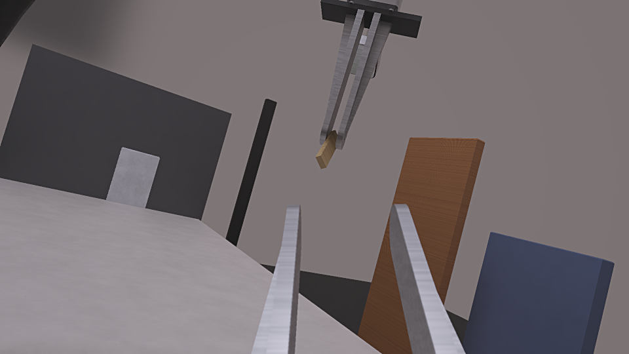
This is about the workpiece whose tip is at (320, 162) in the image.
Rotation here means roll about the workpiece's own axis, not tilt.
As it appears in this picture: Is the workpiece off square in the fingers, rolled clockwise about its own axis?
No
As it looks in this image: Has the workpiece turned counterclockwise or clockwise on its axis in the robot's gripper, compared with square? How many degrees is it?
32 deg counterclockwise
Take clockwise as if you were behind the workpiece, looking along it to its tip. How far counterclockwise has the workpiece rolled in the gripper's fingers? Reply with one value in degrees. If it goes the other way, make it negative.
-32
